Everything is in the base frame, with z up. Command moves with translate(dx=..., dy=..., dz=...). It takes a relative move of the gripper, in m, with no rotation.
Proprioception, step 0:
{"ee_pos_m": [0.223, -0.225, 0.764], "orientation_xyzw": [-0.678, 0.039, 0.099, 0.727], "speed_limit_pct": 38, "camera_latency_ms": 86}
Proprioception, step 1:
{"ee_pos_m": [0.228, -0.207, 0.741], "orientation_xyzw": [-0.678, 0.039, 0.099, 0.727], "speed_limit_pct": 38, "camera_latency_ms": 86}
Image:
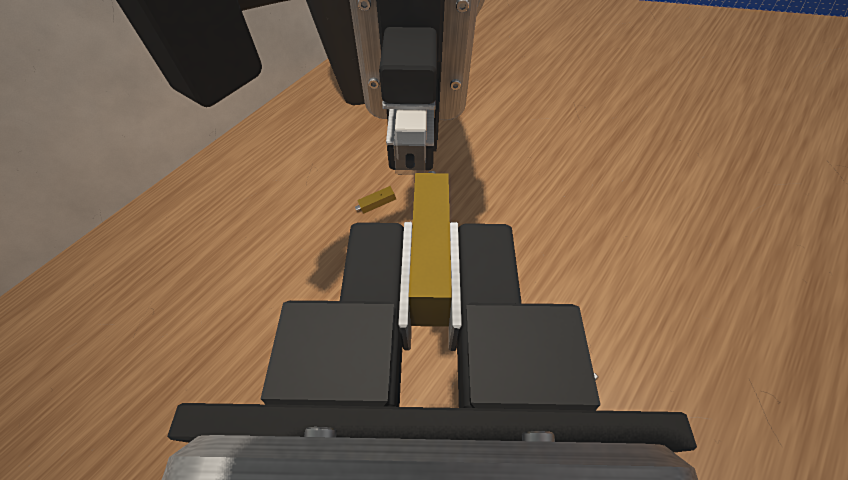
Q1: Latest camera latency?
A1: 86 ms
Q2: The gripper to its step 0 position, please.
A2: translate(dx=-0.005, dy=-0.018, dz=0.023)
